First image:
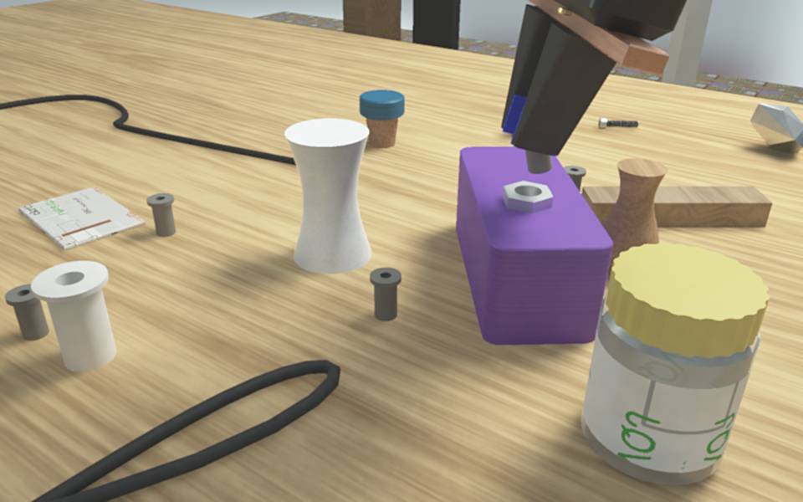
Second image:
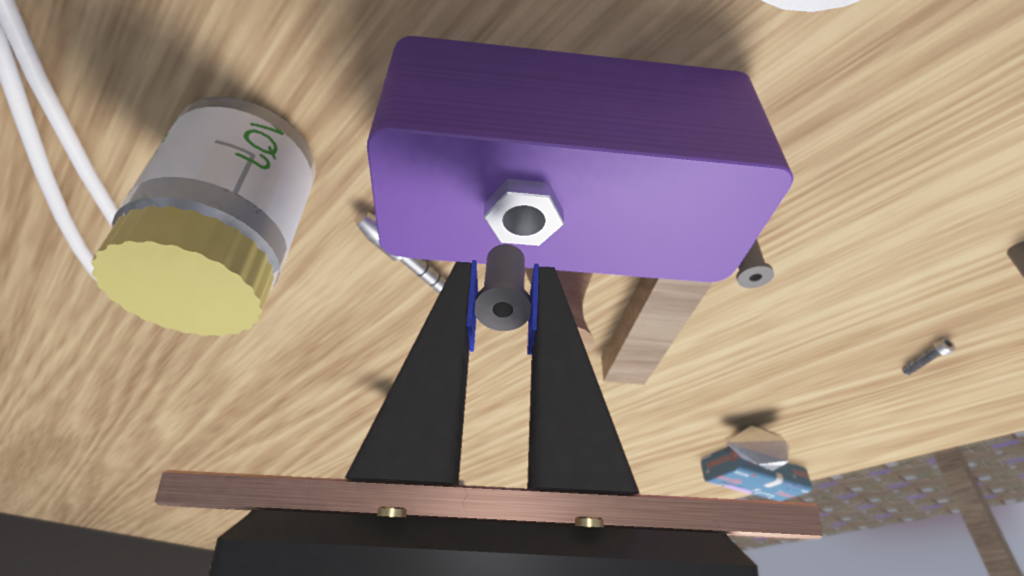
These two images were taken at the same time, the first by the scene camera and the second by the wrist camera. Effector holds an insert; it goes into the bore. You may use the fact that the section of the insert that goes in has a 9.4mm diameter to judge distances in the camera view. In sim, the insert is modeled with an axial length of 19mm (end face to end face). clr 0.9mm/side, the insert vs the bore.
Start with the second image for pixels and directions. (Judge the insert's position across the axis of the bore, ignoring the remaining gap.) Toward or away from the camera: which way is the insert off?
Away from the camera
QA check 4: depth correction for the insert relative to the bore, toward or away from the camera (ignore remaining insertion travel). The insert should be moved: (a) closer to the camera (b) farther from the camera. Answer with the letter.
a
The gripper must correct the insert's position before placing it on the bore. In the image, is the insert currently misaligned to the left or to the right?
To the left
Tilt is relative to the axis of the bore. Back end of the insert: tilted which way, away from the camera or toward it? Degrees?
Toward the camera, 14°
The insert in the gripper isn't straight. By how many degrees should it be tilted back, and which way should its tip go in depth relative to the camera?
14°, tip toward the camera
